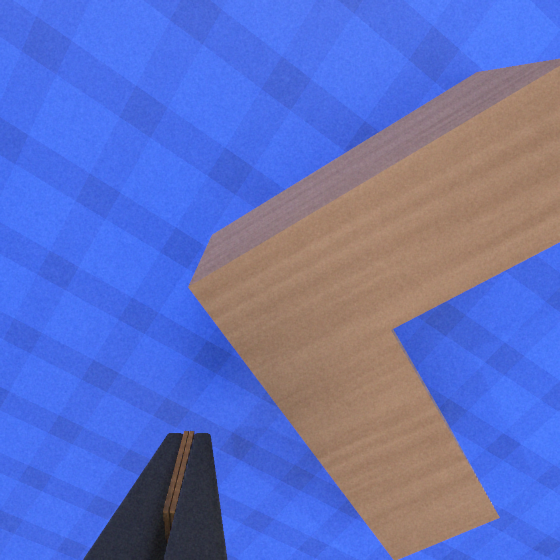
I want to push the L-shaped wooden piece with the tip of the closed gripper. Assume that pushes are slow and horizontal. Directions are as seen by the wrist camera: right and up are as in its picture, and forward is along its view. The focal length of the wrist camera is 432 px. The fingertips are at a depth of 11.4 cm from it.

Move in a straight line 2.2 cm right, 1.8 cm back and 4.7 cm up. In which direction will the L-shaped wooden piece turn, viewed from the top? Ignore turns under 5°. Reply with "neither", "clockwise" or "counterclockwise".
clockwise

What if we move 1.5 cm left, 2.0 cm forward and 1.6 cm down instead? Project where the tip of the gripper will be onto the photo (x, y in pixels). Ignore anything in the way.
(155, 473)

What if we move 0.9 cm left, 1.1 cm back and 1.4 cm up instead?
(141, 406)

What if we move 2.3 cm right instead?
(279, 447)

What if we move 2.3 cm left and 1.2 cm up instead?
(103, 400)

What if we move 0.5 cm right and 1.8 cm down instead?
(210, 516)

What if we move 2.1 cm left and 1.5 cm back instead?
(86, 473)
